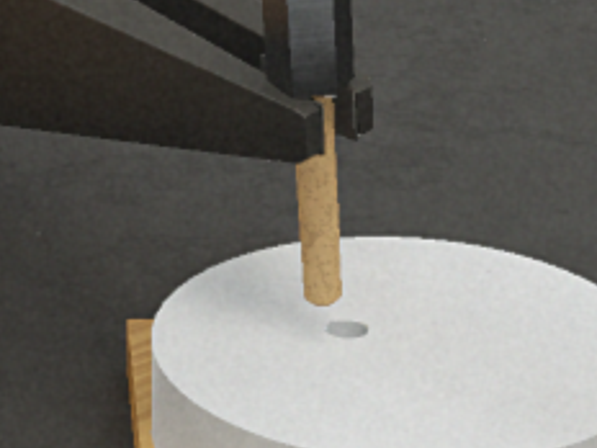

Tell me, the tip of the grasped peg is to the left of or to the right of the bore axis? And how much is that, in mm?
4 mm left

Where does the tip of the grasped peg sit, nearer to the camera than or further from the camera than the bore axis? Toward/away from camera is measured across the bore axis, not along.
Nearer

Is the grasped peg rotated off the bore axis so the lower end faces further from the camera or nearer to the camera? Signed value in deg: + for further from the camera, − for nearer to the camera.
+5

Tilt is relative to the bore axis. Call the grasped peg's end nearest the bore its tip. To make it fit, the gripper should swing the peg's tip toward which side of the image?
Left

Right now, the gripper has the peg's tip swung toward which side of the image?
Right

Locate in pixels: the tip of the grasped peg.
(323, 300)

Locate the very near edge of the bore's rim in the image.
(346, 337)

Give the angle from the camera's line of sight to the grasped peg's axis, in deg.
60

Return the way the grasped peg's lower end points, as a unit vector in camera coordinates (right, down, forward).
[0.07, 0.87, 0.48]

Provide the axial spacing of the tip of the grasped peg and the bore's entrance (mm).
7

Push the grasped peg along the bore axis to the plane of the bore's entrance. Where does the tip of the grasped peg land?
(321, 336)

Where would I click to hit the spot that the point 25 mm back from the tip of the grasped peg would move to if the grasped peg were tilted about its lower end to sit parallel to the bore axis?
(329, 164)

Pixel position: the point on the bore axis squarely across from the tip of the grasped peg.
(348, 292)
